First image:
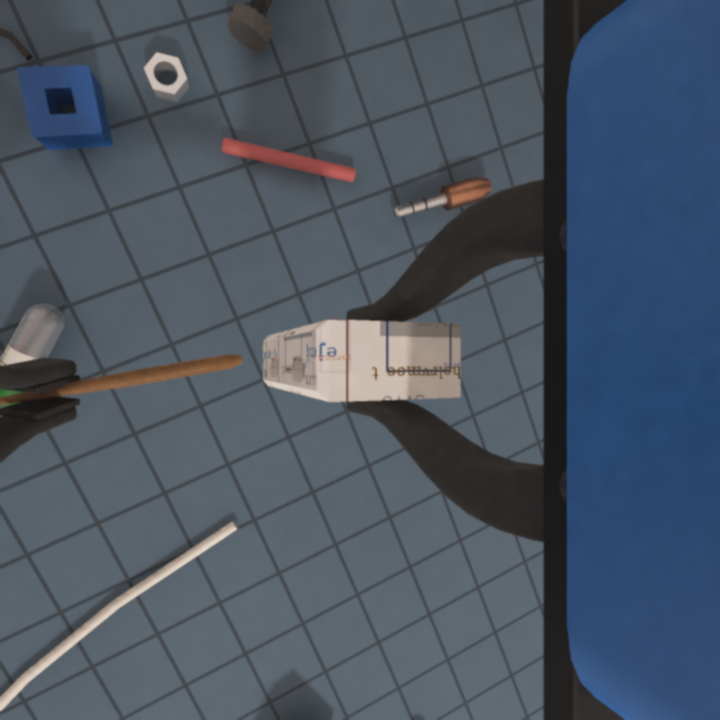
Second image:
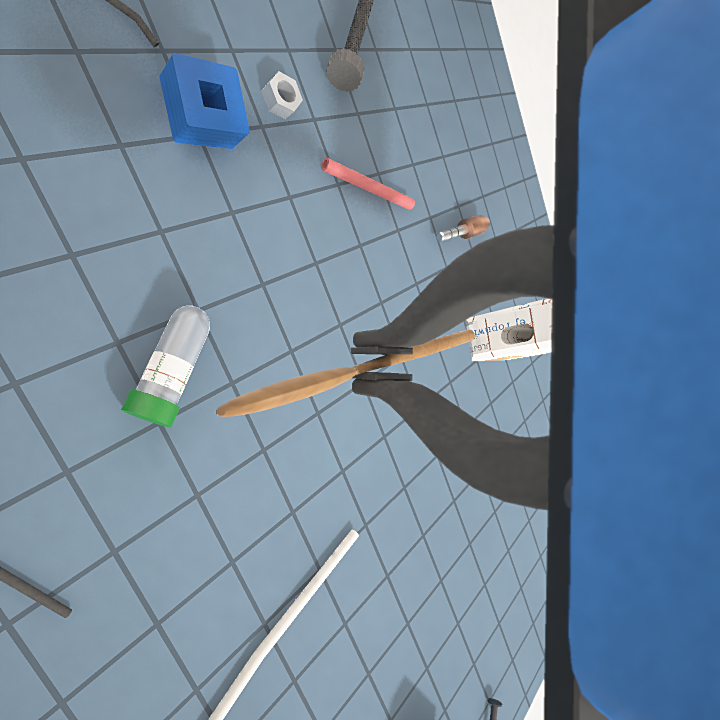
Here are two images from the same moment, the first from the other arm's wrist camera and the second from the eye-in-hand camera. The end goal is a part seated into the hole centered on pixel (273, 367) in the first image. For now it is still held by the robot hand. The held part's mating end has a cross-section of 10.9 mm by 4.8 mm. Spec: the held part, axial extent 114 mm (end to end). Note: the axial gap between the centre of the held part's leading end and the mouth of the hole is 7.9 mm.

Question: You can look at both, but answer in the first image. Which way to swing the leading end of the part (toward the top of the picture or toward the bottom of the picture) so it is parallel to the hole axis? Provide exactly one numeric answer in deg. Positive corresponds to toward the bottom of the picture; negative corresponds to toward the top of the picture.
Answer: 10

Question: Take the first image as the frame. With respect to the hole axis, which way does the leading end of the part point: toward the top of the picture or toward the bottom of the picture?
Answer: Up

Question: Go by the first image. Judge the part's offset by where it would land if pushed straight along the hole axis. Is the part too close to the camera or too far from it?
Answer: Too far

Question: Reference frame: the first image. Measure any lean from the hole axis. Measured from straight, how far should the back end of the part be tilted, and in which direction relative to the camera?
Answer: 4°, toward the camera

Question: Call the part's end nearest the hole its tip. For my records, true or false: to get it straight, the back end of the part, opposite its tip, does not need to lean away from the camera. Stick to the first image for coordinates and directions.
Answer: True

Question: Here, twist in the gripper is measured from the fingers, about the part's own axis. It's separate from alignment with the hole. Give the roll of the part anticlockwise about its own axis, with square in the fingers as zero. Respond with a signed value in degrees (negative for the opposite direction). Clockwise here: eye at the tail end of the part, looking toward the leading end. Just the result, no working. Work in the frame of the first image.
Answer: 13

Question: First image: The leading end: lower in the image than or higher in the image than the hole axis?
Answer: Higher

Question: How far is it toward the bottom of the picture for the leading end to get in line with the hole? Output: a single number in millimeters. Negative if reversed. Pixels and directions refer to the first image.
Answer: 2.6

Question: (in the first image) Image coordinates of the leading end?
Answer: (241, 359)

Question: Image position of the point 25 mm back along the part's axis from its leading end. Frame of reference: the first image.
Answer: (165, 372)

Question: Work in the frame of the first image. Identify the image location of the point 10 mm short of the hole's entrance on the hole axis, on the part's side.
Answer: (242, 367)

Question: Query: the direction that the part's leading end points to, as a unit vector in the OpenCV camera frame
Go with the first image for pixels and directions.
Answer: [0.94, -0.18, 0.31]

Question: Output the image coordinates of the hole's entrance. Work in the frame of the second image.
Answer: (516, 334)

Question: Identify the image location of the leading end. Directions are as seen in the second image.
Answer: (467, 335)

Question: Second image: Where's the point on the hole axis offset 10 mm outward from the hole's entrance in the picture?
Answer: (506, 333)

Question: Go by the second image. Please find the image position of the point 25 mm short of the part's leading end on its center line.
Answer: (434, 345)

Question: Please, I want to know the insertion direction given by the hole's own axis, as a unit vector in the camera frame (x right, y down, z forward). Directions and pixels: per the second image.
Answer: [0.65, -0.01, 0.76]

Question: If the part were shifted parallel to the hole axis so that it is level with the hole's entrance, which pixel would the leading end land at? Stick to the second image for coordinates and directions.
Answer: (476, 336)

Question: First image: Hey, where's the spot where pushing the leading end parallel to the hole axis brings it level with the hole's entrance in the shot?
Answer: (264, 359)

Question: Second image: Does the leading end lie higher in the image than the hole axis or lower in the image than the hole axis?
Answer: Lower

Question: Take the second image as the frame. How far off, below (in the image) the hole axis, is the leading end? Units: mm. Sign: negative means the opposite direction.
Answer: 2.2
